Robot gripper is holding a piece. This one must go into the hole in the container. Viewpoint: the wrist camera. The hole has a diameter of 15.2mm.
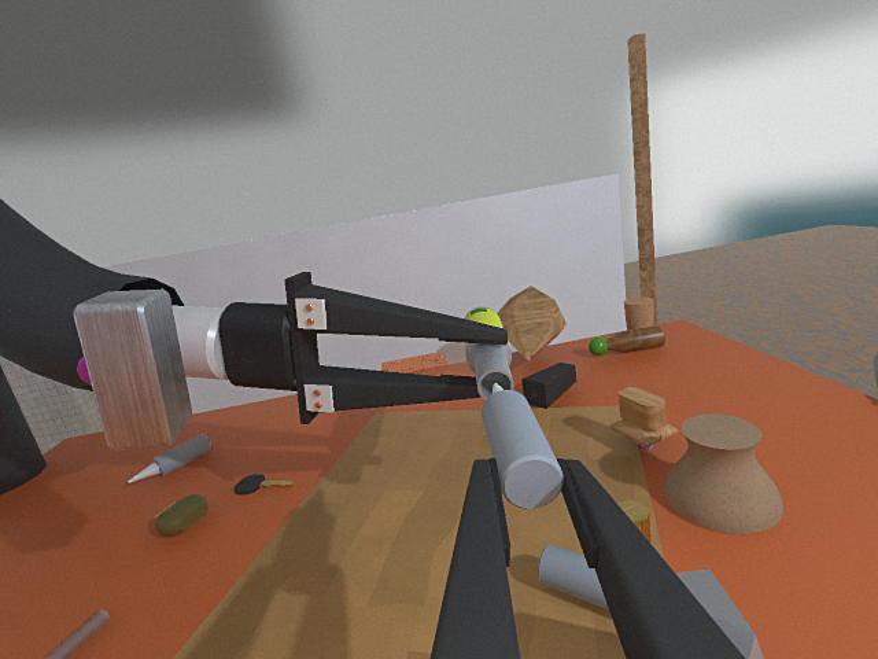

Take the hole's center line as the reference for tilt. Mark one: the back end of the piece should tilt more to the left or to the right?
left
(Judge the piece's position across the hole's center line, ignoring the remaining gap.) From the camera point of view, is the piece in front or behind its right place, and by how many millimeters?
In front, 8.5 mm
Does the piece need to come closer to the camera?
No.
